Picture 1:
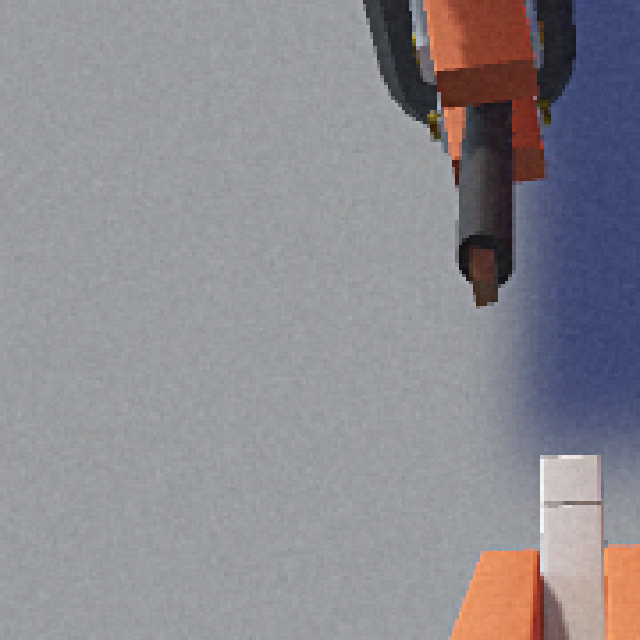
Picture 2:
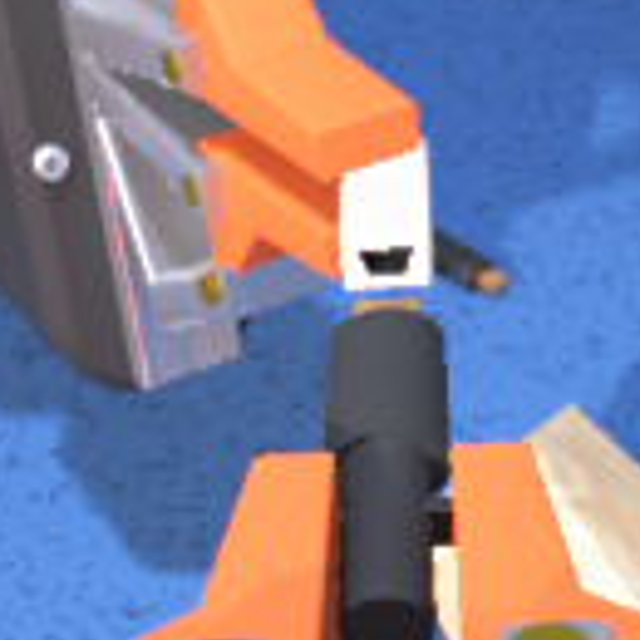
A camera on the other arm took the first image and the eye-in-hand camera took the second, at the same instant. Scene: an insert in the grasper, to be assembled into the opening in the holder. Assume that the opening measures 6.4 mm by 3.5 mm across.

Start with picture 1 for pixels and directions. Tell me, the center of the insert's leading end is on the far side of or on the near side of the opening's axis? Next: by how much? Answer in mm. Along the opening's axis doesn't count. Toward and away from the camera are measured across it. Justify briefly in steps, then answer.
Picture 1: tip at (484, 293), opening at (572, 476)
Picture 2: tip at (387, 312), opening at (386, 262)
Let g be the gap along the axis, d the offset away from picture 1's camera, and s the offset to the right in picture 1
s ≈ -10.3 mm
In picture 1 it looks 23.0 mm out along the axis: 0.84 g - 0.54 d - 0.03 s = 23.0
In picture 2 it looks 0.1 mm across the axis (right is positive): 0.99 d + 0.16 s = 0.1
Solving: g = 28.1 mm, d = 1.8 mm
Final answer: Far side, 1.8 mm

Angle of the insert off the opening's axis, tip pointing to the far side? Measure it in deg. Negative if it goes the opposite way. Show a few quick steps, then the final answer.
Tip at (484, 293)
30 mm back along its center line: (488, 123)
If it were straight, that would be at (487, 123)
The difference has a component of 0.1 px to the near side
At about 5.92 px/mm, that's 0.1 / 5.92 = 0.0 mm
Its rear end leans asin(0.0 / 30) = 0° that way
Final answer: 0

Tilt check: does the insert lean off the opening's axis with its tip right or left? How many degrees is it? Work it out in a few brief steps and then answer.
Tip at (484, 293)
30 mm back along its center line: (488, 123)
If it were straight, that would be at (487, 123)
The difference has a component of 0.7 px right
At about 7.36 px/mm, that's 0.7 / 7.36 = 0.1 mm
Its rear end leans asin(0.1 / 30) = 0° that way
Final answer: 0 deg

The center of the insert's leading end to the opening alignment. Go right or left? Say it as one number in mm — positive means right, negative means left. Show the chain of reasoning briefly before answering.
Tip at (484, 293), opening at (572, 476)
Gap along the axis ≈ 28.1 mm
Pushed straight in, it lands at (481, 485)
Its miss has a component of 91.3 px left
Scale that way ≈ 8.9 px/mm
Offset = 91.3 / 8.9 = 10.3 mm
Final answer: 10.3
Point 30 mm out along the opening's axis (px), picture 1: (567, 272)
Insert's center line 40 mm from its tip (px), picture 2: (386, 608)
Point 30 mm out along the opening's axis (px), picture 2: (386, 419)
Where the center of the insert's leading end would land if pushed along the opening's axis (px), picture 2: (387, 173)

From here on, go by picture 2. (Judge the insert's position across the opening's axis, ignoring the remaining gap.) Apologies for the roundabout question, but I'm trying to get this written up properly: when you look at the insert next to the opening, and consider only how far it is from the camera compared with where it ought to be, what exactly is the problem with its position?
It's too close to the camera

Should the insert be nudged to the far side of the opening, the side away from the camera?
Yes
